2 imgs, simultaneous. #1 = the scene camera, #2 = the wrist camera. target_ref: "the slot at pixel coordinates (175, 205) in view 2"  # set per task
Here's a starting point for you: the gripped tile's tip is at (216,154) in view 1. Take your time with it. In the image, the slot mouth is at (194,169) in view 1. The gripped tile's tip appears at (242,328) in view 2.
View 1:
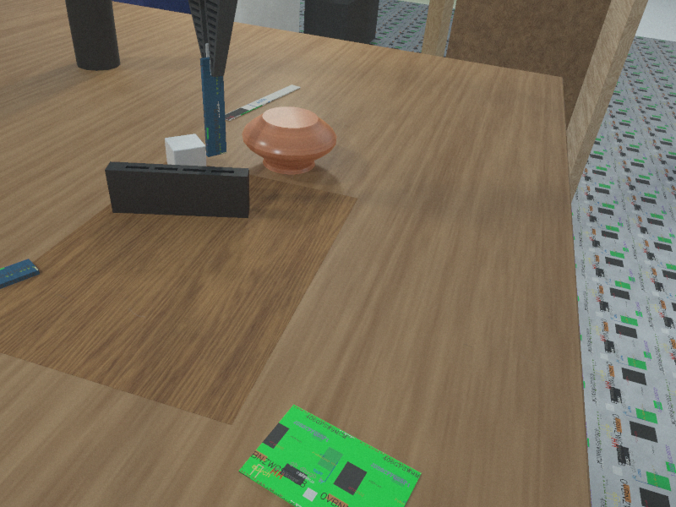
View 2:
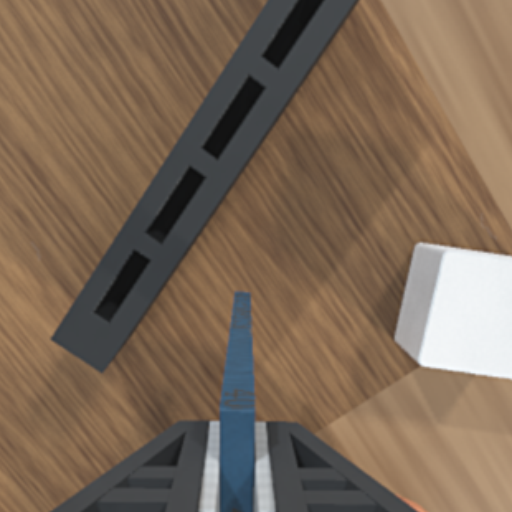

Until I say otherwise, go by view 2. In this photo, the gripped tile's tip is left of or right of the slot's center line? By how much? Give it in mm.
Right, 17 mm

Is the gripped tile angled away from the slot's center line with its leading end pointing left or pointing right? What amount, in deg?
Right, 0.6 deg

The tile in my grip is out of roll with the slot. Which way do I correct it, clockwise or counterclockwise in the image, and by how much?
Clockwise, by 34.8°.

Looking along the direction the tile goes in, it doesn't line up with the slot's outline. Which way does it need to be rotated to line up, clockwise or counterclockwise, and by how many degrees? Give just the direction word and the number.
clockwise 34.8

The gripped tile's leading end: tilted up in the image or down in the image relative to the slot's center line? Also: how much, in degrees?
Down, 0.3 deg

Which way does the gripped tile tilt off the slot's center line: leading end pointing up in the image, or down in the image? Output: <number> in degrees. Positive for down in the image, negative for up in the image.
+0.3

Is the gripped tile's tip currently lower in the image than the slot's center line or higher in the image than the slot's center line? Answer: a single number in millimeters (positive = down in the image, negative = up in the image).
+31

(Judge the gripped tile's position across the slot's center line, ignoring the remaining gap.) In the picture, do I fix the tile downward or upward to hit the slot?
Fix it upward in the picture.
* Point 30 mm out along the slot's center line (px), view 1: (192,138)
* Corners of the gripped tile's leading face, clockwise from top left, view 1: (206,155), (224,151), (226,153), (208,157)
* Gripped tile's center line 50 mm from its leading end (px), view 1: (213,102)
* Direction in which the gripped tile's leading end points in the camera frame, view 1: [-0.08, 0.80, 0.59]
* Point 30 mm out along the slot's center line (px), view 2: (159,207)
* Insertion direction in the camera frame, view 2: [0.00, -0.27, 0.96]
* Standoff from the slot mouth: 1 mm
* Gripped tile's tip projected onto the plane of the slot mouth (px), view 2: (242,327)
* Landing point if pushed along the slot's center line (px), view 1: (216,155)
